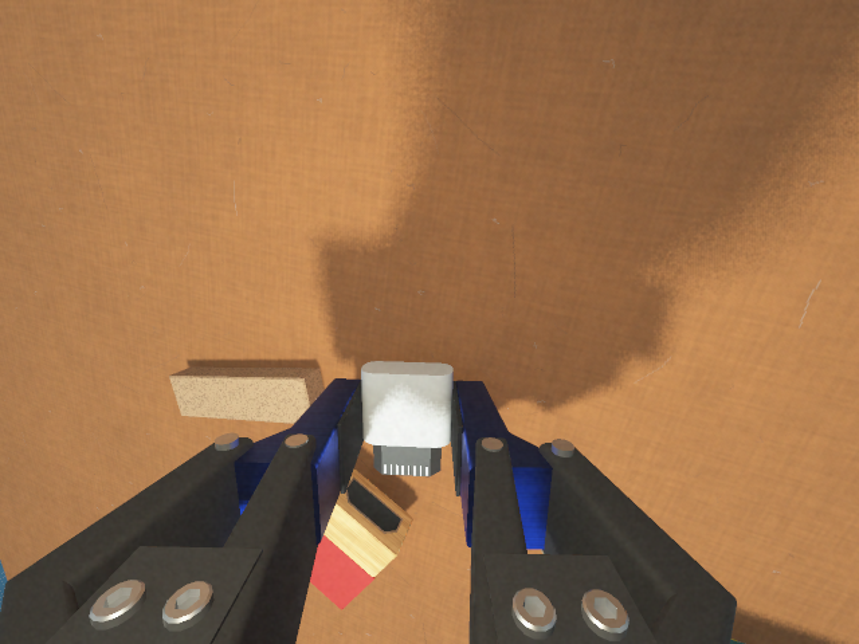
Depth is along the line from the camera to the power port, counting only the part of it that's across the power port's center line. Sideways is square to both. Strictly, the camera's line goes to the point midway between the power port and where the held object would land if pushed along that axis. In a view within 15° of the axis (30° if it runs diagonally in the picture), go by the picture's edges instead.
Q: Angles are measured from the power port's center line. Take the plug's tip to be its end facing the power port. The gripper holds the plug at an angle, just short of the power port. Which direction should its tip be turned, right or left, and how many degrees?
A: Left, 35 degrees
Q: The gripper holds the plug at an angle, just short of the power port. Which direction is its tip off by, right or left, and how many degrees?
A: Right, 35 degrees
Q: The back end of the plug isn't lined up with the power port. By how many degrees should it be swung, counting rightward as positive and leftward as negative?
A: +35°
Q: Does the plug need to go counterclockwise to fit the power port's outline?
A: No
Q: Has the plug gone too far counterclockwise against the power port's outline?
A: Yes
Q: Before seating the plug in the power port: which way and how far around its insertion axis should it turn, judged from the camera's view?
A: clockwise 13°
